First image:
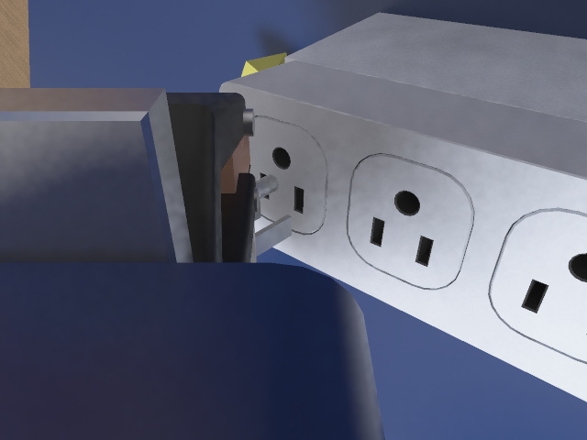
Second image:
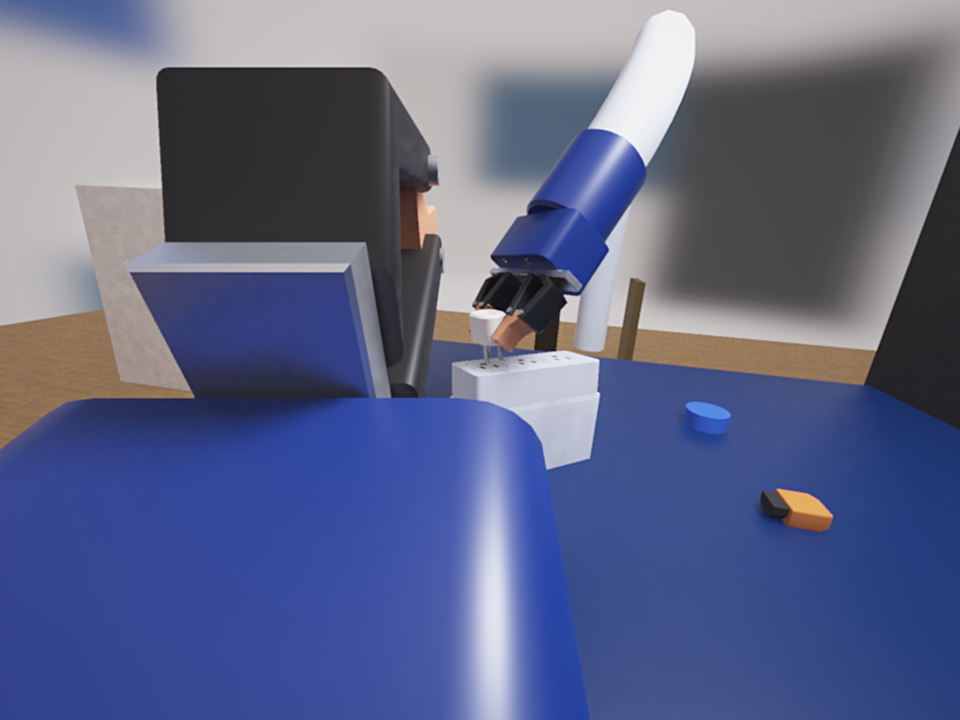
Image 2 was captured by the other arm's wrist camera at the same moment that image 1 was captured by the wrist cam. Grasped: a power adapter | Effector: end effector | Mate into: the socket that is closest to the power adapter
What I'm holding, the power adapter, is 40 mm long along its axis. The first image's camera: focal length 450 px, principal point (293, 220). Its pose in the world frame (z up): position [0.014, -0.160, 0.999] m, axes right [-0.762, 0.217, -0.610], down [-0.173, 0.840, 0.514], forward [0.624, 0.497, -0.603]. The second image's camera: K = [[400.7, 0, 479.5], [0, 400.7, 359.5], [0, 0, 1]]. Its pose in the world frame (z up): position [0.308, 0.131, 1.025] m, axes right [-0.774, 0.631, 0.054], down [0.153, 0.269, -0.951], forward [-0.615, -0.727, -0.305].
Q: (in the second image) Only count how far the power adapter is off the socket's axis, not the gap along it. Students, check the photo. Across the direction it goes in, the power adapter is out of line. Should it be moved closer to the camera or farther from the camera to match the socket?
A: Farther

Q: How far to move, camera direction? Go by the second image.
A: 3.2 mm away from the camera.

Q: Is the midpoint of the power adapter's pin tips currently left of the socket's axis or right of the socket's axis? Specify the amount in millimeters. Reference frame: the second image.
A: Right, 3.6 mm

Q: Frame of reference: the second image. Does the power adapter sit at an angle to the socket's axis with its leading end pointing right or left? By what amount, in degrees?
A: Right, 5°

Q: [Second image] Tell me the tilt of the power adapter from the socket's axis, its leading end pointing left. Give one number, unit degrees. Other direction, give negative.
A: -5

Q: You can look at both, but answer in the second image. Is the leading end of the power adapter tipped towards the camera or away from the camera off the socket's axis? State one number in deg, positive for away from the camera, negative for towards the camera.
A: 4

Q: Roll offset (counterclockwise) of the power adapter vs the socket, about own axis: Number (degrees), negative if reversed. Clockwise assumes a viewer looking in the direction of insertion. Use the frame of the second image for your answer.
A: 0

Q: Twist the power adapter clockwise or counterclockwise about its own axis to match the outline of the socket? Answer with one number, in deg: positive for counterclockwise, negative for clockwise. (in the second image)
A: 0

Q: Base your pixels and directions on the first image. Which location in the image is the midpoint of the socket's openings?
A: (281, 177)

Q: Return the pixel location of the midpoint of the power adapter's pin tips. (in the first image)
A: (274, 200)

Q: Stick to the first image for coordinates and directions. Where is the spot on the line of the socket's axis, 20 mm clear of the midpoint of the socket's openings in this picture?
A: (231, 206)

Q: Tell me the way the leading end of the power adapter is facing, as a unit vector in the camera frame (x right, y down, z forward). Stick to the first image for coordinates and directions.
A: [0.70, -0.41, 0.59]

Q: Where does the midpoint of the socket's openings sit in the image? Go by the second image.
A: (486, 365)

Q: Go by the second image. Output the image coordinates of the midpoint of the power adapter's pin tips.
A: (491, 360)

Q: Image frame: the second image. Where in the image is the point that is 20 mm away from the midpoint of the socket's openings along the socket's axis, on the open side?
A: (486, 342)

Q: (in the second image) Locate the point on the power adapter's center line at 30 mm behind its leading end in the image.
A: (488, 324)

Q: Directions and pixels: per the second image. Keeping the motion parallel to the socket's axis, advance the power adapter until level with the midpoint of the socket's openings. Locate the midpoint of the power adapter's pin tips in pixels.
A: (490, 366)

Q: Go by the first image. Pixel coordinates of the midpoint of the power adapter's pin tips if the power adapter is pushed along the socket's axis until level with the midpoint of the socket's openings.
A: (285, 193)

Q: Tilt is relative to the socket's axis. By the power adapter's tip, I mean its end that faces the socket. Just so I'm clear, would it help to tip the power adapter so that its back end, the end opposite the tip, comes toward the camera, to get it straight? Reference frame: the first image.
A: Yes
